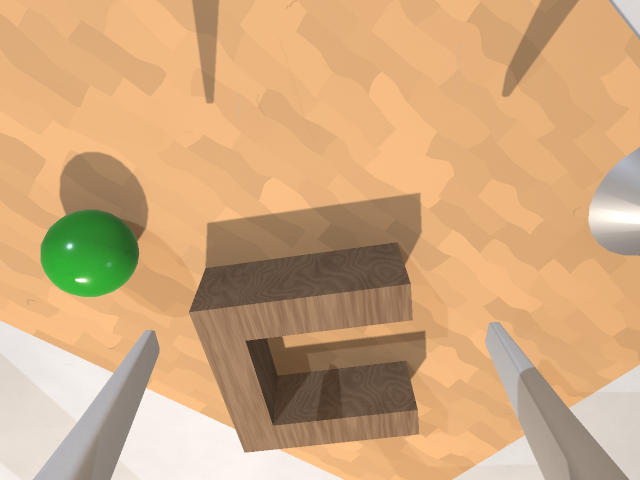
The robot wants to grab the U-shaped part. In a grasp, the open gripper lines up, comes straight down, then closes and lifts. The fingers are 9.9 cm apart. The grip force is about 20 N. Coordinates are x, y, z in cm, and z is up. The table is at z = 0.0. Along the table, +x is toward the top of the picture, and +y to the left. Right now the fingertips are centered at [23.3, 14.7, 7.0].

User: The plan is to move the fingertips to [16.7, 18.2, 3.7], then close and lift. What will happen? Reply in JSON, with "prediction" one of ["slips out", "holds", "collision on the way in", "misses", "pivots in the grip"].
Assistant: {"prediction": "misses"}

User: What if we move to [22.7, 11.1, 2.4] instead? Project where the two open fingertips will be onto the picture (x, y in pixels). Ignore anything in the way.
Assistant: [286, 267] and [535, 261]
